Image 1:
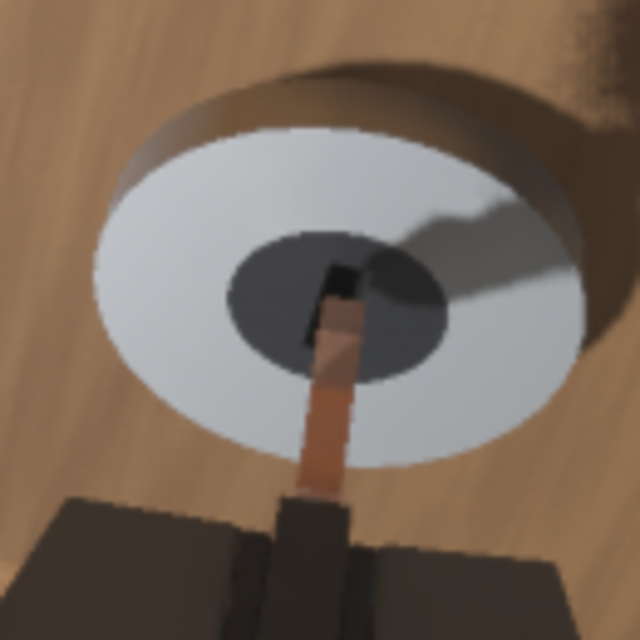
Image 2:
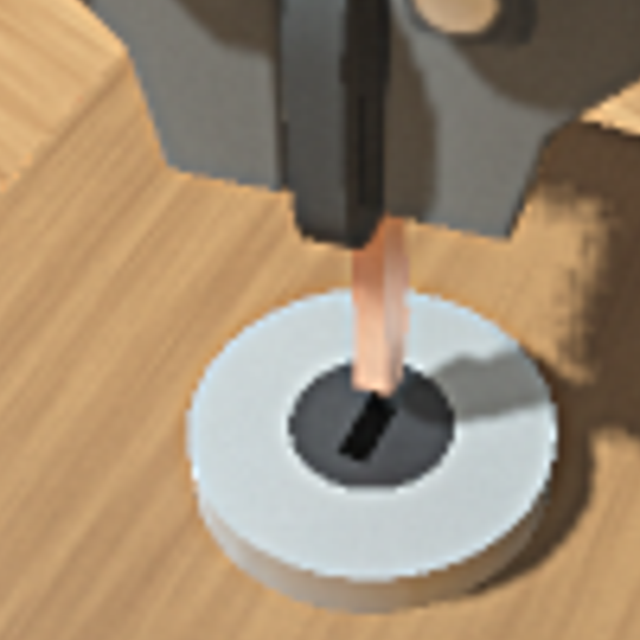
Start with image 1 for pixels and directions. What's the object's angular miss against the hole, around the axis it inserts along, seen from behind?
7 degrees counterclockwise

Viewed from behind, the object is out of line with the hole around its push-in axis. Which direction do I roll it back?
Clockwise

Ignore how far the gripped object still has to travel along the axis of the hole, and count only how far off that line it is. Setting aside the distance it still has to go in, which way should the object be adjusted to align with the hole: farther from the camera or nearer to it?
Farther

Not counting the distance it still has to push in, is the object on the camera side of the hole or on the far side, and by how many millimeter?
On the camera side, 2.6 mm.

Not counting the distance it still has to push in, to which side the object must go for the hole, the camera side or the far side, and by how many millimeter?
To the far side, 2.6 mm.
